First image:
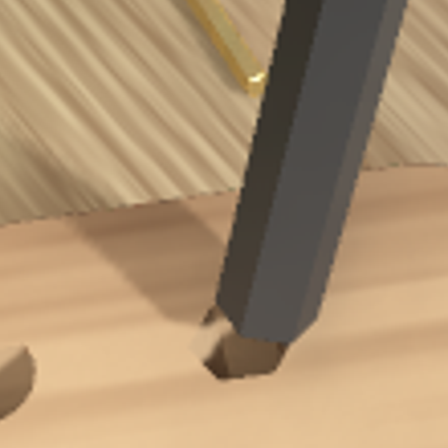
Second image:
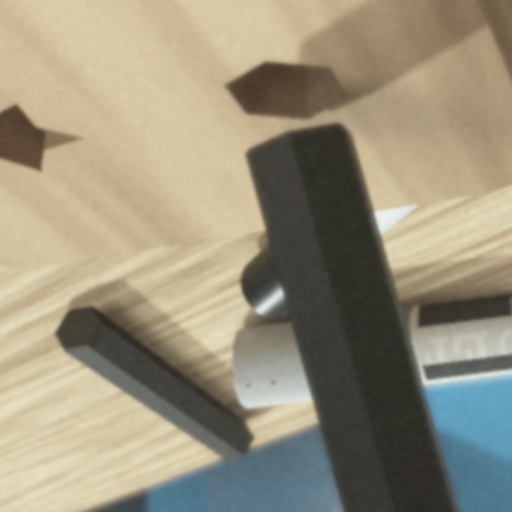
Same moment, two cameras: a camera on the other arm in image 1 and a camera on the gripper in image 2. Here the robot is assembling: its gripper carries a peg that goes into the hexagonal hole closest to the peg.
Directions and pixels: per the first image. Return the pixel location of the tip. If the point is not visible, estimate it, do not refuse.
[265, 313]

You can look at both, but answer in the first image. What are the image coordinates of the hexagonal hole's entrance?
[242, 338]

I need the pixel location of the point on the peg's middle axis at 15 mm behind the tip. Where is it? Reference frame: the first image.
[301, 173]

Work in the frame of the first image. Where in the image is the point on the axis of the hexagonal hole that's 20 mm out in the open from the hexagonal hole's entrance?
[204, 182]

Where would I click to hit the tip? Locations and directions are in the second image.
[298, 139]

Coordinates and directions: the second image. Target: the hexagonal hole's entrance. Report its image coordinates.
[287, 91]

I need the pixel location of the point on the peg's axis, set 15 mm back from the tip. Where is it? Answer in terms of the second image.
[351, 327]

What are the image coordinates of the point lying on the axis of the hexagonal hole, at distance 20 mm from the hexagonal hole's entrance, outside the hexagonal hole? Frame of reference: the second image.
[288, 338]

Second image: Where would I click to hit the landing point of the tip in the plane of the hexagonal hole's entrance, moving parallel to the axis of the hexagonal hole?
[298, 105]

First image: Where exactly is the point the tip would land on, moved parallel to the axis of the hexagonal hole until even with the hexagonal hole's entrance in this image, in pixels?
[270, 334]

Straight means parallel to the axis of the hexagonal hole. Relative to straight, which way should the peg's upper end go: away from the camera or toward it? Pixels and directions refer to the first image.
Its upper end should go toward the camera.

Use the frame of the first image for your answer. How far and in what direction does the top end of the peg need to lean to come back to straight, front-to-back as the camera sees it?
7° toward the camera

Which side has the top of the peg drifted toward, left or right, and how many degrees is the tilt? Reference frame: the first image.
Right, 21°

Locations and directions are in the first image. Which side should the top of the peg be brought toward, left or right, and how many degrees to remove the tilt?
Left, 21°

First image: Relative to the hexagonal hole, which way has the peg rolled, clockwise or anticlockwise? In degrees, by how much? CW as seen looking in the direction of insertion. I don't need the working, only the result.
6° clockwise

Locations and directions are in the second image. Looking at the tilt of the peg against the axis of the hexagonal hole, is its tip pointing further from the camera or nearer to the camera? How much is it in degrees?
16° nearer

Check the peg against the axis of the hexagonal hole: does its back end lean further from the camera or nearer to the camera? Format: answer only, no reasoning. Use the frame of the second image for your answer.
Further
